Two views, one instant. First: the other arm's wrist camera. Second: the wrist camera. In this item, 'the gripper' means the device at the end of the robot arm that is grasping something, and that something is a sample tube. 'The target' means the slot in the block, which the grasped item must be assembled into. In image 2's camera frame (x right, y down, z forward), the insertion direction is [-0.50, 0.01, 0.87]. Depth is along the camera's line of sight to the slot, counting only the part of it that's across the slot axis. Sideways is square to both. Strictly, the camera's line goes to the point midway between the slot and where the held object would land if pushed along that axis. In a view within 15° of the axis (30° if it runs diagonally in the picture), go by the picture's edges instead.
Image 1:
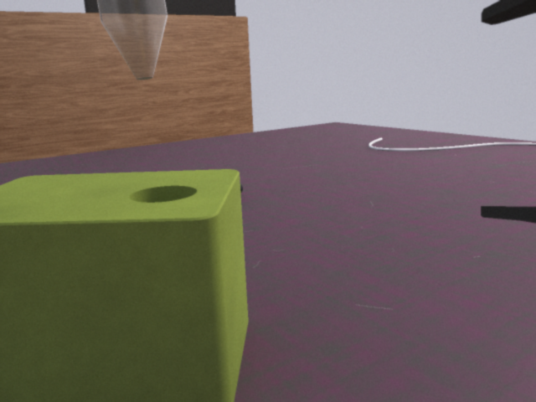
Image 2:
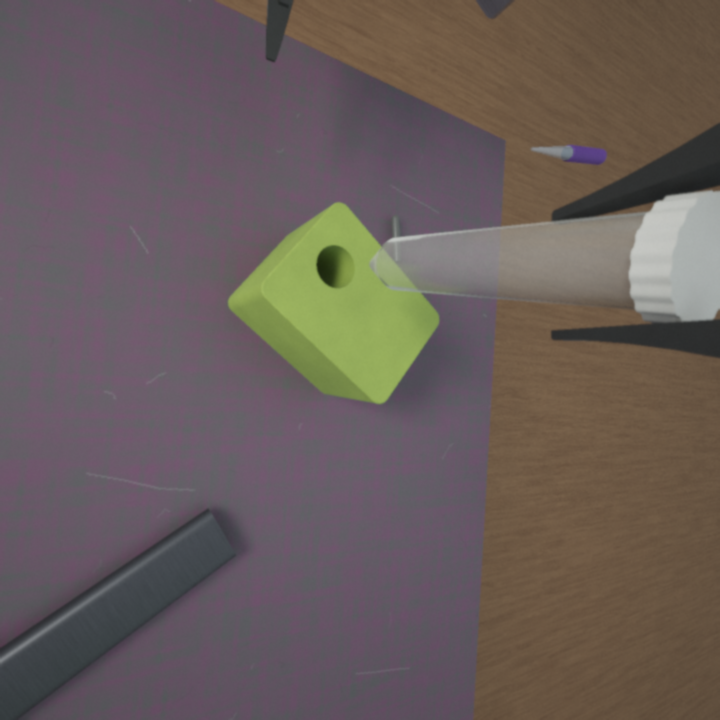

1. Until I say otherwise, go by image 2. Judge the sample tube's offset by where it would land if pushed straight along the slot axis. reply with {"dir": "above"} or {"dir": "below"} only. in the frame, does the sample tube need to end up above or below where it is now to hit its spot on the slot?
{"dir": "above"}
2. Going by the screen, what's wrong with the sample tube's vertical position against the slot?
It's low
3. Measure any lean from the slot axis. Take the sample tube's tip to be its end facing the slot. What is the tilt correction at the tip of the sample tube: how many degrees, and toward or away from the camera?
4° toward the camera
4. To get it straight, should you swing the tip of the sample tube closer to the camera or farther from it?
closer
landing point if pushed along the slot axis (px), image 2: (335, 277)
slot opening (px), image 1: (163, 193)
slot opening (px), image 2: (335, 266)
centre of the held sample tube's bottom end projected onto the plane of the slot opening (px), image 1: (156, 190)
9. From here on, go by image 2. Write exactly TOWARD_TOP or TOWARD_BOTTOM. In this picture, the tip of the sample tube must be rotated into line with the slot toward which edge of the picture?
TOWARD_BOTTOM
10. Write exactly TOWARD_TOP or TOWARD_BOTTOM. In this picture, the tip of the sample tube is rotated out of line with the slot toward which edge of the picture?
TOWARD_TOP
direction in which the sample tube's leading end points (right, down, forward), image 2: [-0.49, -0.17, 0.86]
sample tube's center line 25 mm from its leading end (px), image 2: (410, 264)
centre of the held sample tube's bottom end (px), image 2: (374, 264)
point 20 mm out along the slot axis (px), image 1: (156, 128)
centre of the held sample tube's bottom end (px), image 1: (144, 78)
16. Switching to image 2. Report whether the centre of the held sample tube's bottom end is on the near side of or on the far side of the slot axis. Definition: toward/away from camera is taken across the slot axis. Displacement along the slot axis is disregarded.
near side
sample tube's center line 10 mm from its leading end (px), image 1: (139, 44)
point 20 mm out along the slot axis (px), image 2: (356, 258)
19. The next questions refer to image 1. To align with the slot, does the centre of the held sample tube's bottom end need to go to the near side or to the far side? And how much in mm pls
near side, 4.8 mm
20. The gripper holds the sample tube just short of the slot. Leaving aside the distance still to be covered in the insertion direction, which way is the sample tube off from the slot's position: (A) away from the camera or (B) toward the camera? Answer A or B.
A
